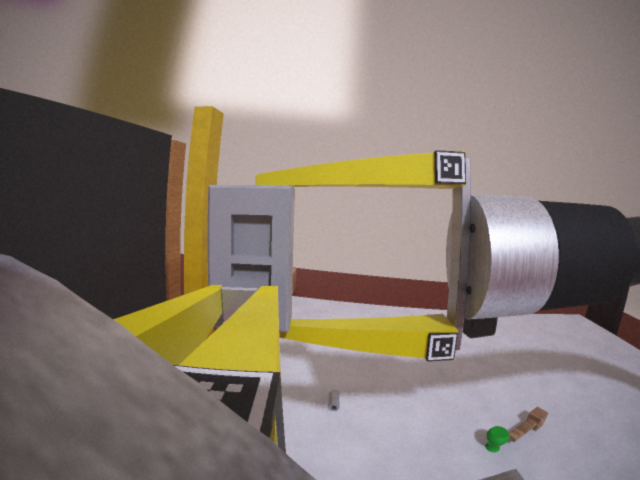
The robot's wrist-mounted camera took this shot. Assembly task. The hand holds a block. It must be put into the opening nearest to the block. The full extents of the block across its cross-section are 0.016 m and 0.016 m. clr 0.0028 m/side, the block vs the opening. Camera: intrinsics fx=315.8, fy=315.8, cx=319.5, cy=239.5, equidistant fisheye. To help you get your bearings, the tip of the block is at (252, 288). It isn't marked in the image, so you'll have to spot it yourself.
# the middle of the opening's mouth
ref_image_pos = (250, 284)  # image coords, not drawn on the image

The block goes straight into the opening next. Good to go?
Yes. It's lined up and straight, so guide it straight in.

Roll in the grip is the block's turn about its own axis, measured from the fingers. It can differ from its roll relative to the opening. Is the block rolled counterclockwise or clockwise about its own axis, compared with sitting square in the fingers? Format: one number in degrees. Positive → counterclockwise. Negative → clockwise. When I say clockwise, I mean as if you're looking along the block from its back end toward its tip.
-1
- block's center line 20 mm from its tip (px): (244, 299)
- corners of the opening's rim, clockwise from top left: (230, 263), (271, 265), (271, 305), (231, 302)
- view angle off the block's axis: 18 deg
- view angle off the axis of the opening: 18 deg
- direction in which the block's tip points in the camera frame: [-0.02, -0.10, 0.99]
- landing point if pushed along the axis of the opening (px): (254, 285)
